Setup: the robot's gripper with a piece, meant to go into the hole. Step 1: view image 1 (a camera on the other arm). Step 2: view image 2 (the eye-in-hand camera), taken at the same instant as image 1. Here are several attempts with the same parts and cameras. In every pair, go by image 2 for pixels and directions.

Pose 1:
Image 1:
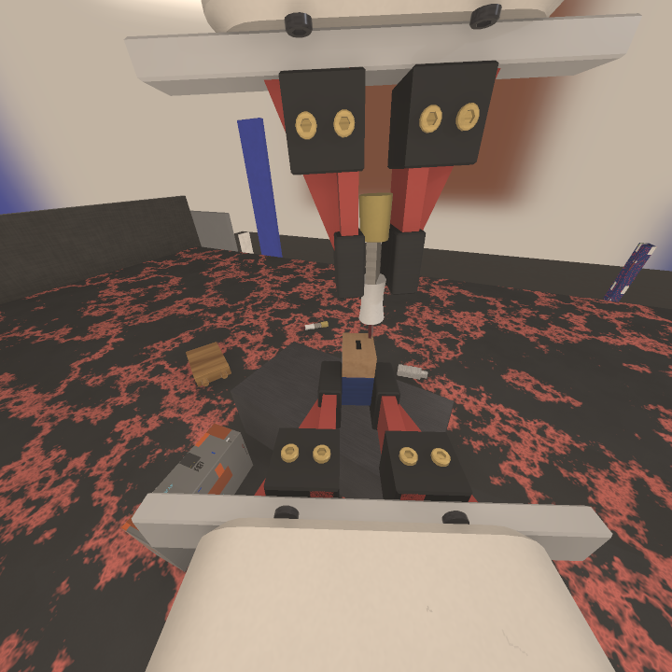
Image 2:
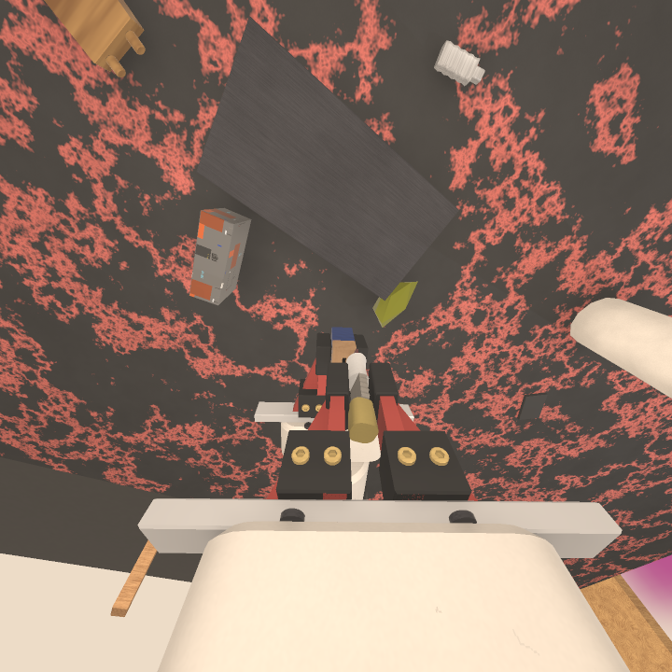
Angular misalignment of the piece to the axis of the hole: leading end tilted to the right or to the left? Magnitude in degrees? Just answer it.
Right, 3 degrees

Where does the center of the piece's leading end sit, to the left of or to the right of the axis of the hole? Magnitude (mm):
Right, 6 mm

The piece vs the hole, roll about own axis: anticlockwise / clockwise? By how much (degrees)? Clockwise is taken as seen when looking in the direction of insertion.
Clockwise, 15 degrees
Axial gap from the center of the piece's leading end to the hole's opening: 0 mm

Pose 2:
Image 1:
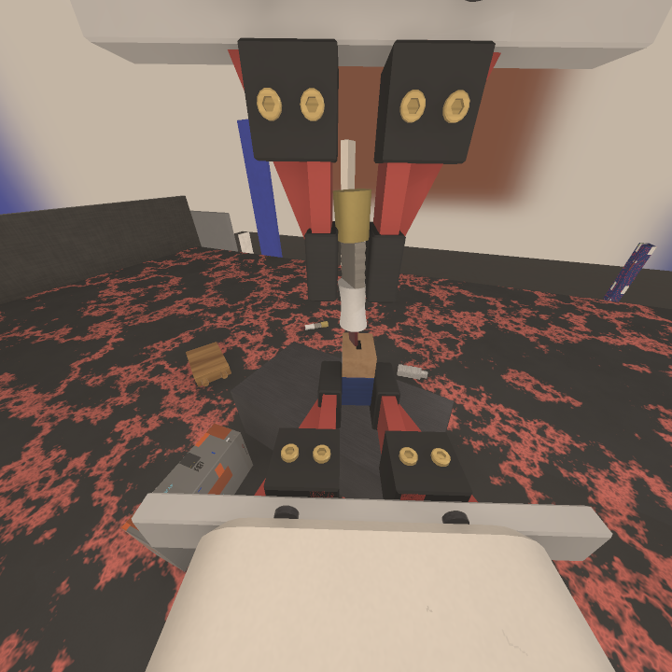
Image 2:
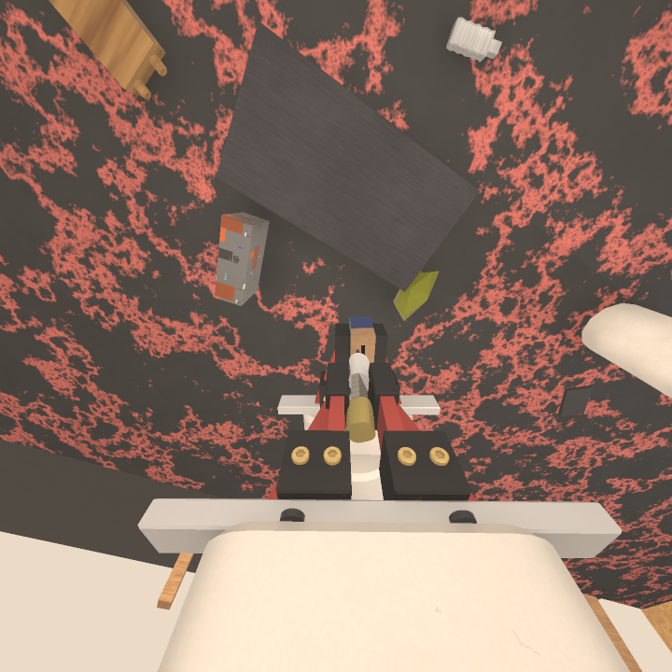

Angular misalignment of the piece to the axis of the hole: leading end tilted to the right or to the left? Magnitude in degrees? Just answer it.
Right, 3 degrees

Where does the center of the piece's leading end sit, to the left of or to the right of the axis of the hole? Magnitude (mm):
Left, 2 mm

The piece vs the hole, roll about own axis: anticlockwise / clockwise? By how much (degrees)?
Anticlockwise, 23 degrees
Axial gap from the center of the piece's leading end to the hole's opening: 2 mm

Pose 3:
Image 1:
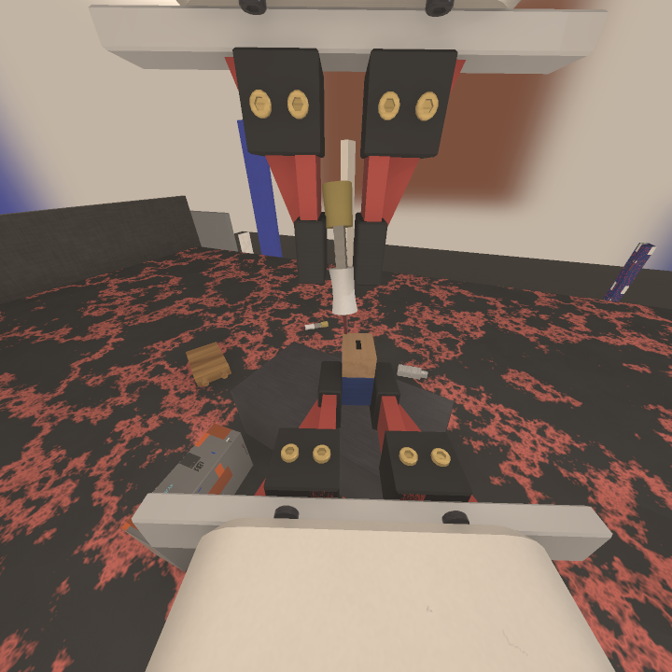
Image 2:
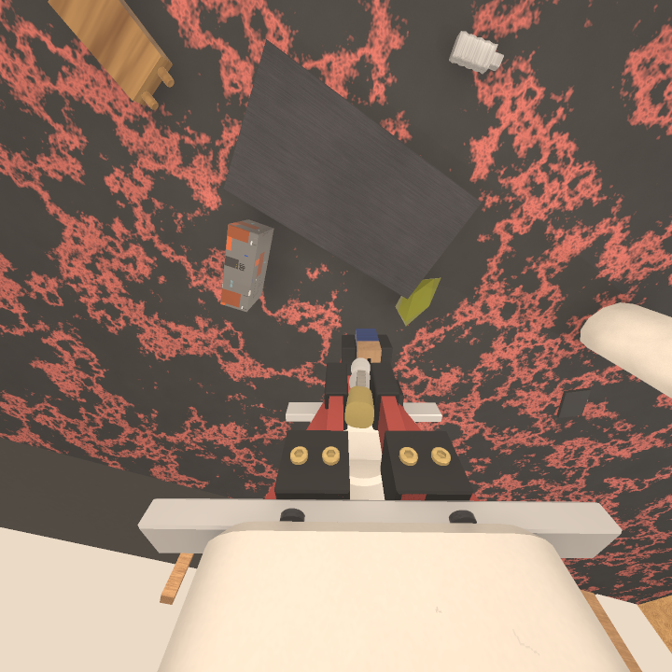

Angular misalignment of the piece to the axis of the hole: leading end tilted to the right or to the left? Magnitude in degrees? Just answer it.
Right, 3 degrees

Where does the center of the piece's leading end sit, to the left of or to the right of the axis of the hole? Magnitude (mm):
Left, 4 mm

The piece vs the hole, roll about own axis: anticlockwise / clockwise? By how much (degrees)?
Clockwise, 4 degrees
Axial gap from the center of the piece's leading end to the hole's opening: 4 mm

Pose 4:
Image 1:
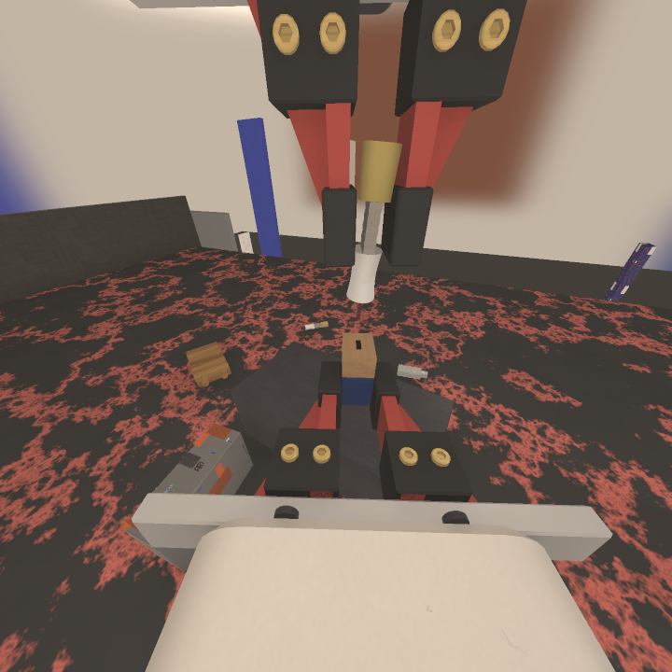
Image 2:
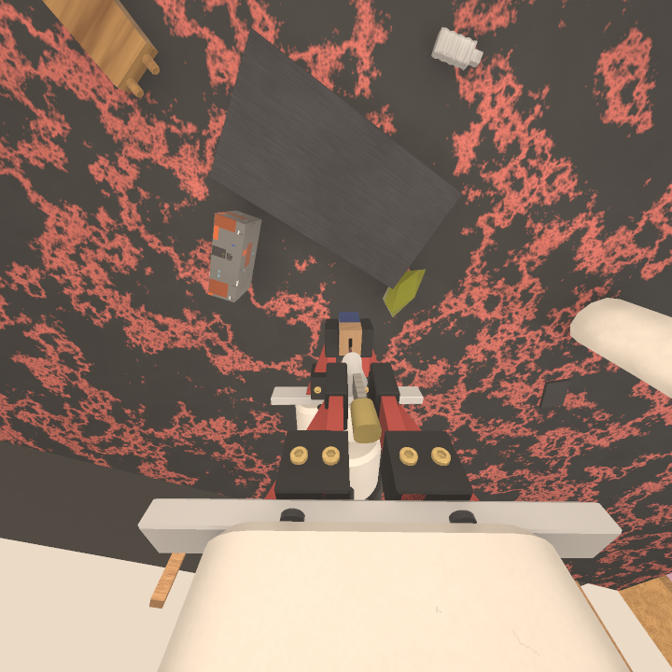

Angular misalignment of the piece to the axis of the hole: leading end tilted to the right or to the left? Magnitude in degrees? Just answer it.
Left, 3 degrees

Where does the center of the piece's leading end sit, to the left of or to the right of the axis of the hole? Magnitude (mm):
Left, 1 mm

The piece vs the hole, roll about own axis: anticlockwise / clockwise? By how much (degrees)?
Anticlockwise, 1 degree
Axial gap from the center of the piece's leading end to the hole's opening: 11 mm
